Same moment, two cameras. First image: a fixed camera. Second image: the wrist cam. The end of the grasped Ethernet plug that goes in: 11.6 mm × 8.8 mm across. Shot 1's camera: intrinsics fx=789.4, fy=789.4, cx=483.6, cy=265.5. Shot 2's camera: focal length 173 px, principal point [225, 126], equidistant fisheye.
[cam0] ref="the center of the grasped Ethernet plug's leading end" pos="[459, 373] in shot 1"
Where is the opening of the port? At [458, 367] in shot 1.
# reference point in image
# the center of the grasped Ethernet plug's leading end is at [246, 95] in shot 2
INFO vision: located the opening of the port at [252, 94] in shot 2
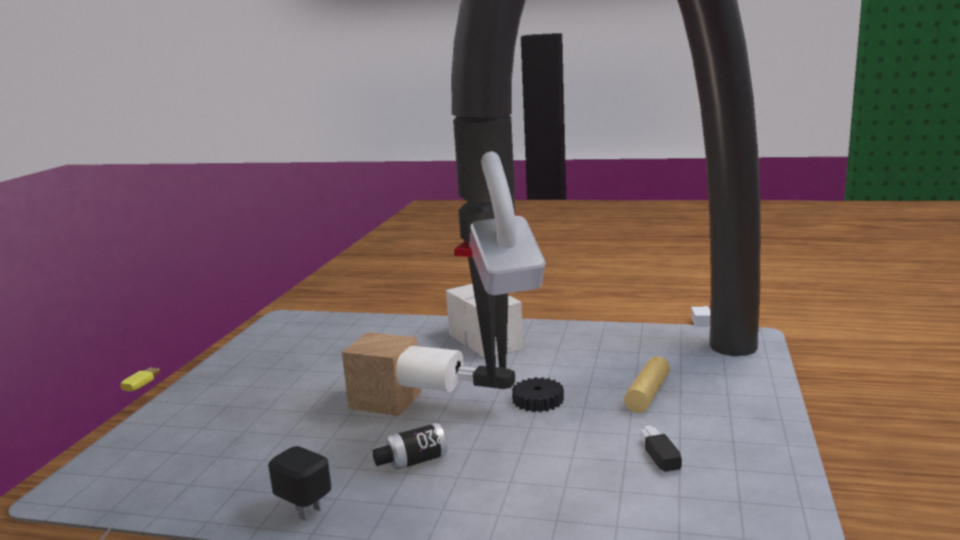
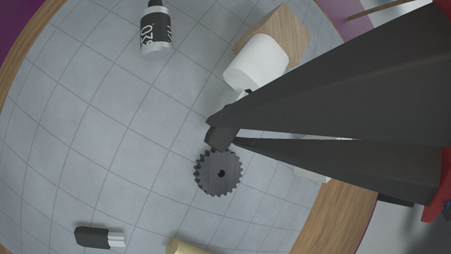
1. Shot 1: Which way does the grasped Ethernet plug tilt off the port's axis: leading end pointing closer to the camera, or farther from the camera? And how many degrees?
0°

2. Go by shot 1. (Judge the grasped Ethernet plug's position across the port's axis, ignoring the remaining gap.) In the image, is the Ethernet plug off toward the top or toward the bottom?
Bottom

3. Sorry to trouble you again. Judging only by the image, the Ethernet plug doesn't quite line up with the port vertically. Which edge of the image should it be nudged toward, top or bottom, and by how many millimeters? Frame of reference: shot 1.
Top, 5.1 mm
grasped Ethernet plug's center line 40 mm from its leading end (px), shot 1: [504, 378]
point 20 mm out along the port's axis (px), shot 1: [480, 369]
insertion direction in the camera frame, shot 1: [-0.93, -0.06, 0.35]
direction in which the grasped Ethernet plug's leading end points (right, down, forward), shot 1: [-0.93, -0.06, 0.35]
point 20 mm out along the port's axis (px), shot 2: [239, 115]
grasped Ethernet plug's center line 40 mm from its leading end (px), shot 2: [218, 138]
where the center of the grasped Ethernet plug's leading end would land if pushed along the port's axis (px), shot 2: [247, 94]
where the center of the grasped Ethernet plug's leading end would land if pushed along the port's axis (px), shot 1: [457, 373]
